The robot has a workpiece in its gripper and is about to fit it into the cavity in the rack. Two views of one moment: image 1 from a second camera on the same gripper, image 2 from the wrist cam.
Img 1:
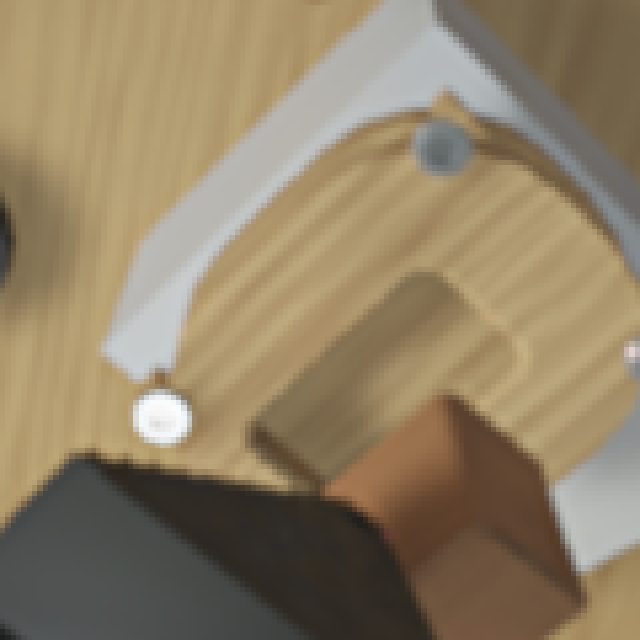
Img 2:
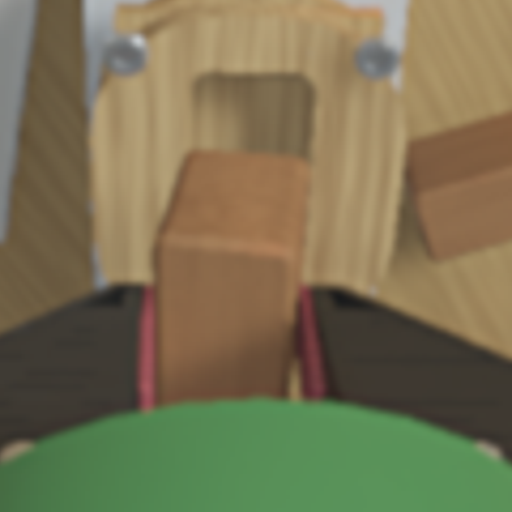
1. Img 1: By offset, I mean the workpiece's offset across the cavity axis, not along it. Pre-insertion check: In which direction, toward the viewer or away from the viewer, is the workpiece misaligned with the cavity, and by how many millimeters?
Away from the viewer, 1.7 mm
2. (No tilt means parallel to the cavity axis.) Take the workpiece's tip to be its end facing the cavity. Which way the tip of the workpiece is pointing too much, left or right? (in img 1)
It points too much to the left.
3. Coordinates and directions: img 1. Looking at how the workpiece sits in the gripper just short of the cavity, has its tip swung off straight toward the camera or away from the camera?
Its tip has swung 7° toward the camera.
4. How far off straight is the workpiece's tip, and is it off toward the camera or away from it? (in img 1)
7°, toward the camera
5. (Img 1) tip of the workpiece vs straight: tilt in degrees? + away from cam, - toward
-7°
